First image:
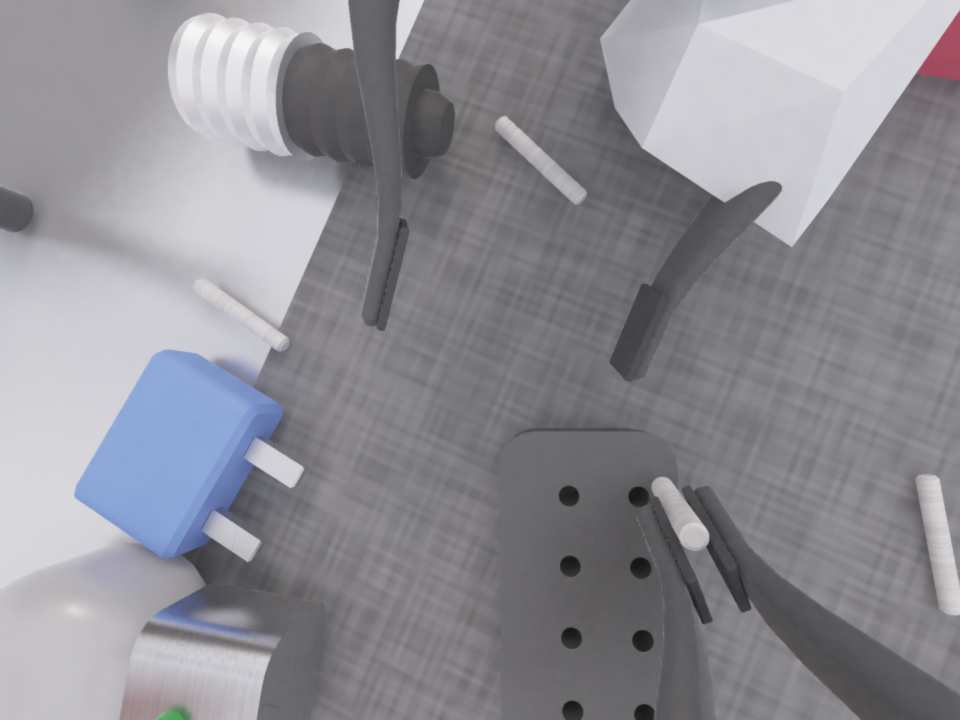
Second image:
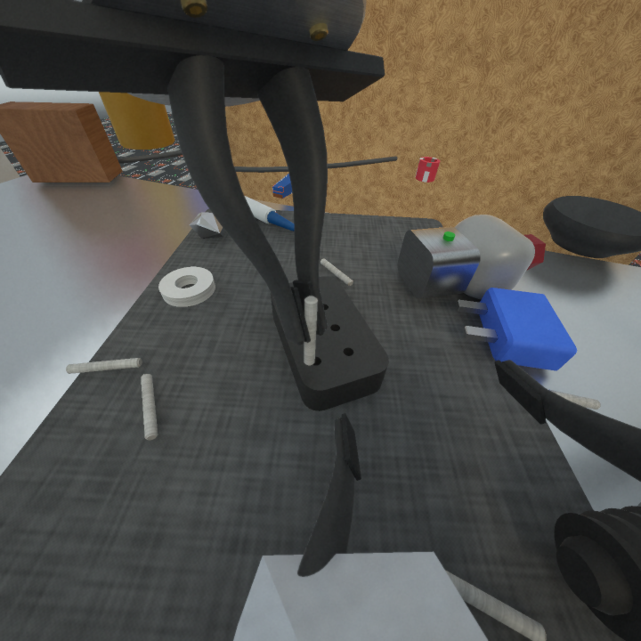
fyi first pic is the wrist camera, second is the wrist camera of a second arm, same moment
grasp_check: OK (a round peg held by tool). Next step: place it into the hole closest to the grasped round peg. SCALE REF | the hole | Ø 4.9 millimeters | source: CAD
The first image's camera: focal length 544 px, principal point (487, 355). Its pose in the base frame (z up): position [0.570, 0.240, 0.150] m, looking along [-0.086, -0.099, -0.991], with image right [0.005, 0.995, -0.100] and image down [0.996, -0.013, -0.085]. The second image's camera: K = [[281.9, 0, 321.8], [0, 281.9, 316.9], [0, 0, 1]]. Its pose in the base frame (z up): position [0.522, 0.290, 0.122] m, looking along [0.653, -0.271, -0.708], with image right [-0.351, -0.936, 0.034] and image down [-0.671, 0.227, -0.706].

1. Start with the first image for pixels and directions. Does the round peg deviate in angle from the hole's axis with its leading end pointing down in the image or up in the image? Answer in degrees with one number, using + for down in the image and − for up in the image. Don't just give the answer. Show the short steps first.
Leading end at (661, 486)
30 mm back along its center line: (691, 532)
If it were straight, that would be at (700, 514)
The difference has a component of 18.3 px down in the image
At about 6.08 px/mm, that's 18.3 / 6.08 = 3.0 mm
Its tail end leans asin(3.0 / 30) = 6° that way, so its leading end points up in the image
Answer: -6
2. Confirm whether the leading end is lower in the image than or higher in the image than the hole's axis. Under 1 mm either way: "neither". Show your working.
Leading end at (661, 486), hole at (638, 496)
Gap along the axis ≈ 5.2 mm
Pushed straight in, it lands at (657, 483)
Its miss has a component of 14.0 px up in the image
Scale that way ≈ 4.38 px/mm
Offset = 14.0 / 4.38 = 3.2 mm
Answer: Higher
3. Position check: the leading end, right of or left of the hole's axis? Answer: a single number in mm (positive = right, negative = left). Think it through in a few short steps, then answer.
Leading end at (661, 486), hole at (638, 496)
Gap along the axis ≈ 5.2 mm
Pushed straight in, it lands at (657, 483)
Its miss has a component of 18.6 px right
Scale that way ≈ 4.41 px/mm
Offset = 18.6 / 4.41 = 4.2 mm
Answer: 4.2
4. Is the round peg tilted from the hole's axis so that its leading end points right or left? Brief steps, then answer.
Leading end at (661, 486)
30 mm back along its center line: (691, 532)
If it were straight, that would be at (700, 514)
The difference has a component of 9.8 px left
At about 6.14 px/mm, that's 9.8 / 6.14 = 1.6 mm
Its tail end leans asin(1.6 / 30) = 3° that way, so its leading end points right
Answer: Right
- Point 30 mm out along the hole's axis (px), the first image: (668, 526)
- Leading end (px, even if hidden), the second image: (309, 362)
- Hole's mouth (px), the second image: (315, 361)
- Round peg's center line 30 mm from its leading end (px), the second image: (310, 305)
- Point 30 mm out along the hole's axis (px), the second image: (317, 313)
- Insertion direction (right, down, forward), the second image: [-0.03, 0.71, 0.71]
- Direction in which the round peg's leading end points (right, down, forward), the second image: [-0.05, 0.78, 0.62]
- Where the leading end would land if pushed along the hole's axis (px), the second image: (309, 369)
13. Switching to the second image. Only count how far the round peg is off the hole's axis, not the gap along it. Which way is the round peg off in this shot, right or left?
It's off to the left.
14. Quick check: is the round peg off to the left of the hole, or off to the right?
It's off to the left.
